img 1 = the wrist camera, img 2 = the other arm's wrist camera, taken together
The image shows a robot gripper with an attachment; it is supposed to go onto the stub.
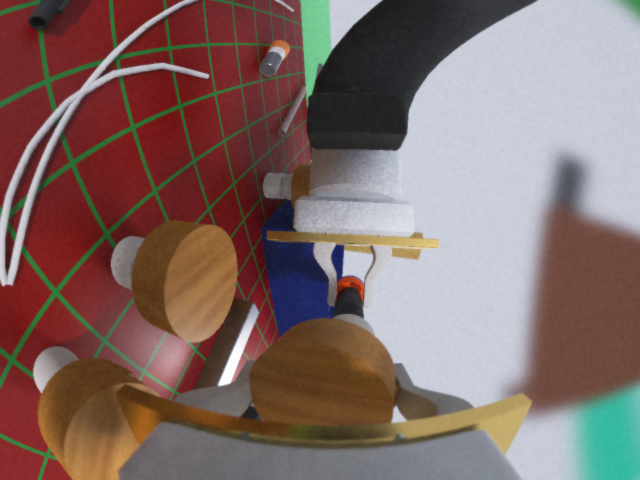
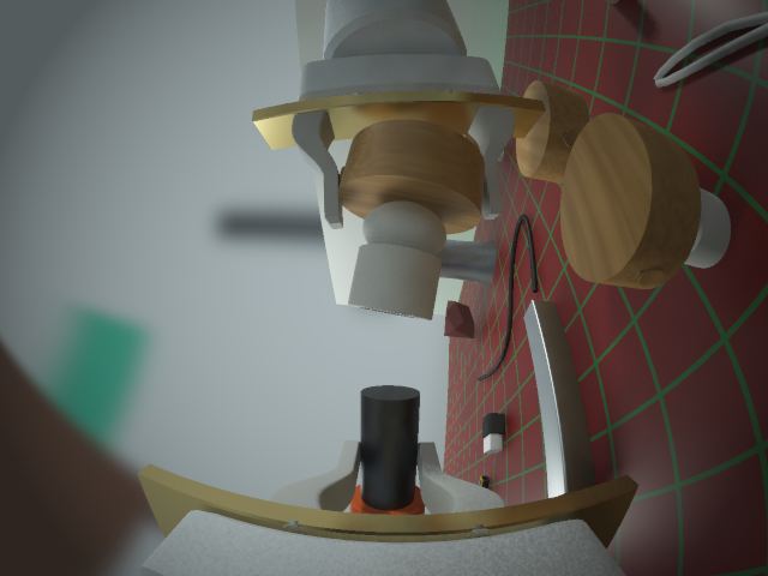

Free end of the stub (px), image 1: [348, 316]
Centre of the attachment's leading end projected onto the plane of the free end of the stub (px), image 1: [349, 321]
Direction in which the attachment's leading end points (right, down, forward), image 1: [0.29, -0.05, 0.96]
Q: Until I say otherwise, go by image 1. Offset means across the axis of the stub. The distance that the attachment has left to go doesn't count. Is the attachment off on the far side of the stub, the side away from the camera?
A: Yes
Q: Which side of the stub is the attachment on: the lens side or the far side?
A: the far side
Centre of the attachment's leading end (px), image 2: [389, 313]
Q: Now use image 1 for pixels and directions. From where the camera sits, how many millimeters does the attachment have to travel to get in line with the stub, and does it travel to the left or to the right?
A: 0.7 mm, to the left
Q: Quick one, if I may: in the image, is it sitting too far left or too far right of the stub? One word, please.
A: right
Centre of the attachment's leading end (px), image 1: [348, 338]
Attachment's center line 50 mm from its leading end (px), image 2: [415, 173]
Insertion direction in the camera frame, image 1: [0.13, -0.04, 0.99]
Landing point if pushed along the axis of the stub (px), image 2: [388, 390]
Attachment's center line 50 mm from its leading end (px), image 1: [319, 398]
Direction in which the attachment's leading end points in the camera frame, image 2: [-0.19, 0.98, -0.10]
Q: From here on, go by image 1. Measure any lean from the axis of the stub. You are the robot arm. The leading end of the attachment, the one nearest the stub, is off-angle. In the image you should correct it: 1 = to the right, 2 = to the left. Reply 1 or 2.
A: 2
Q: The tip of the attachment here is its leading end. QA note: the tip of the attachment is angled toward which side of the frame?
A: Right
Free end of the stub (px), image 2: [390, 392]
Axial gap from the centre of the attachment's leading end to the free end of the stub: 25.1 mm
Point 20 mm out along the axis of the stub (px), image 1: [347, 329]
